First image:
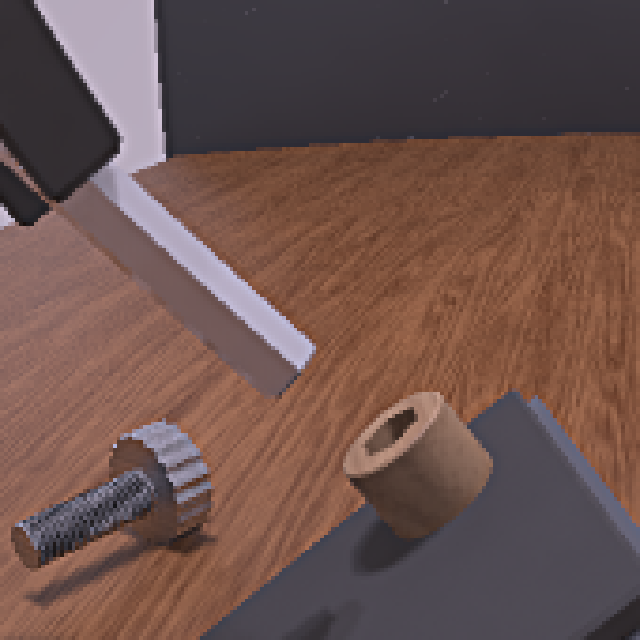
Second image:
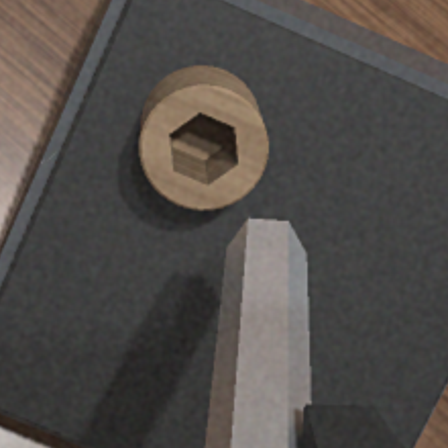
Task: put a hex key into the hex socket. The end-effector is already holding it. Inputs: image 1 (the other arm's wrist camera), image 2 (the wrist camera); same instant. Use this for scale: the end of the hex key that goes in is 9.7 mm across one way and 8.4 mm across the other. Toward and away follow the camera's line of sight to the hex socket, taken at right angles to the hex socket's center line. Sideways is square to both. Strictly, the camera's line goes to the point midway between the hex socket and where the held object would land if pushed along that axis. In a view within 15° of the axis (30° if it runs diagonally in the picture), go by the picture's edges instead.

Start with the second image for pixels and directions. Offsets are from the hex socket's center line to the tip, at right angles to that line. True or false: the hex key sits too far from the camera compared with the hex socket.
True
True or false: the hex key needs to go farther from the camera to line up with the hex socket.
False
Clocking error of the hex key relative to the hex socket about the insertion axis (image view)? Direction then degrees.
CCW 22 deg
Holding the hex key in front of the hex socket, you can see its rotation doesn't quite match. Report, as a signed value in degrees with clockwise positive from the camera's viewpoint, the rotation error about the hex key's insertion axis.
-22 degrees
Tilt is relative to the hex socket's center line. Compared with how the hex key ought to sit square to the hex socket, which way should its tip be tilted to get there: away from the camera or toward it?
Away from the camera
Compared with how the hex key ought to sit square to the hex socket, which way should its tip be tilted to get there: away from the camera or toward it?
Away from the camera
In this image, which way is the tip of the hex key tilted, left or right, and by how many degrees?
Right, 8 degrees
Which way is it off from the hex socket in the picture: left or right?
Right
